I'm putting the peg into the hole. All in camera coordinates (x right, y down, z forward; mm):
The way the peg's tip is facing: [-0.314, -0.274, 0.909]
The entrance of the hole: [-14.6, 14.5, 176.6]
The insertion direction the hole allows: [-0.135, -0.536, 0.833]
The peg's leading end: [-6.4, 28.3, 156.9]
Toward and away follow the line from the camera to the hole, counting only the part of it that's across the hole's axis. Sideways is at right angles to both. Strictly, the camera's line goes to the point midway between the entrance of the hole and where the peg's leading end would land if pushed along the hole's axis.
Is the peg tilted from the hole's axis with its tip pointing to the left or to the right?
Left
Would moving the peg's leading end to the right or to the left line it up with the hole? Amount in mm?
4.8 mm left
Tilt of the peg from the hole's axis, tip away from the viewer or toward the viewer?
Away
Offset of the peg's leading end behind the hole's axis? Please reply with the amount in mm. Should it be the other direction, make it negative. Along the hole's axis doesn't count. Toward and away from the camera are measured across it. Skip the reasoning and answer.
1.3
